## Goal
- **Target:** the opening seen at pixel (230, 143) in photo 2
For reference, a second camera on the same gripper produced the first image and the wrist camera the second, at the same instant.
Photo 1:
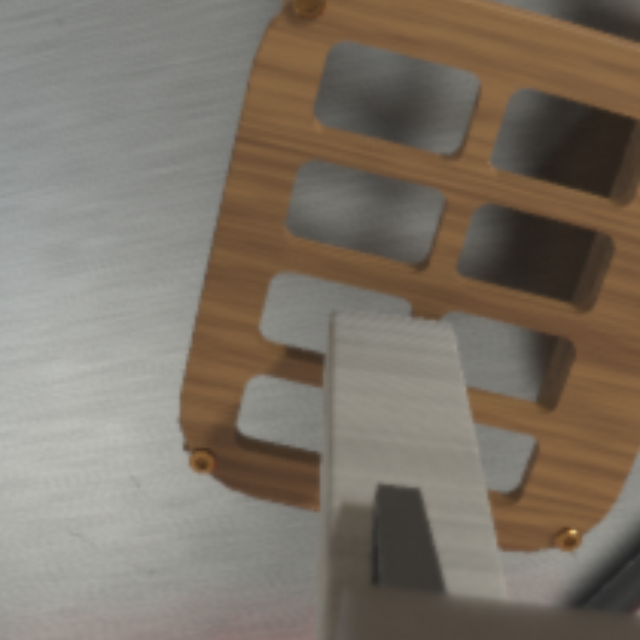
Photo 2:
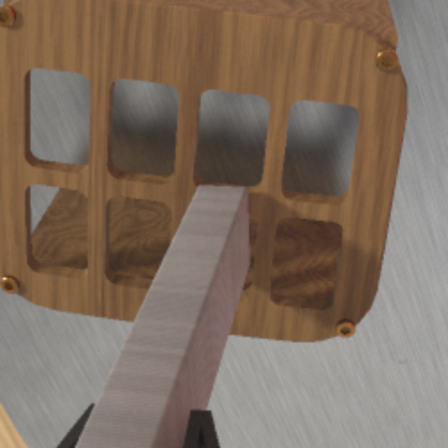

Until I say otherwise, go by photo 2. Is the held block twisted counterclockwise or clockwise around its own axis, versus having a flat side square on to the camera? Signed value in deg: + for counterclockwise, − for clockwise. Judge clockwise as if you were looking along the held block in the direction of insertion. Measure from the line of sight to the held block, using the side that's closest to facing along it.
20

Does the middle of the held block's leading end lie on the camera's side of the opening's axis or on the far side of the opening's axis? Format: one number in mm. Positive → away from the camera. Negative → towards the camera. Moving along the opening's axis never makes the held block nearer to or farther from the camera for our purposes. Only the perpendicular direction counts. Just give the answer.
16.8

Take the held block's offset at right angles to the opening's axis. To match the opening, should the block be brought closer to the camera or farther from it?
Closer

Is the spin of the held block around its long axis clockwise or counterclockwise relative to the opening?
Counterclockwise

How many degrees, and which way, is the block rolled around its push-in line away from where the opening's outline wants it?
6° counterclockwise.

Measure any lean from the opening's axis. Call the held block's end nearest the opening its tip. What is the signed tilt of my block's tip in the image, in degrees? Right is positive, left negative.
4°

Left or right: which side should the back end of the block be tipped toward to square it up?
Right
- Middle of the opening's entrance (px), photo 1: (499, 364)
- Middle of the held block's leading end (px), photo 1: (388, 346)
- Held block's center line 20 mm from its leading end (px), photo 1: (393, 406)
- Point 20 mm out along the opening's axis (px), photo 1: (511, 434)
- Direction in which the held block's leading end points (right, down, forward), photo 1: [-0.02, -0.47, 0.88]
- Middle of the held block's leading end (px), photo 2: (224, 226)
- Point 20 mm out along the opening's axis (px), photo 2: (219, 189)
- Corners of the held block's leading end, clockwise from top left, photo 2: (197, 184), (248, 187), (250, 265), (201, 262)
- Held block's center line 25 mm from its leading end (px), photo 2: (199, 291)
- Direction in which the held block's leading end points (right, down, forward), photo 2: [0.06, -0.27, 0.96]
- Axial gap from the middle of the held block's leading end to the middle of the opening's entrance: 2.0 mm
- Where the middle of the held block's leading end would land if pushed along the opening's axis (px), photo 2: (225, 221)
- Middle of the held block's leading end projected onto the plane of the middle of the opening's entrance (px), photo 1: (388, 340)
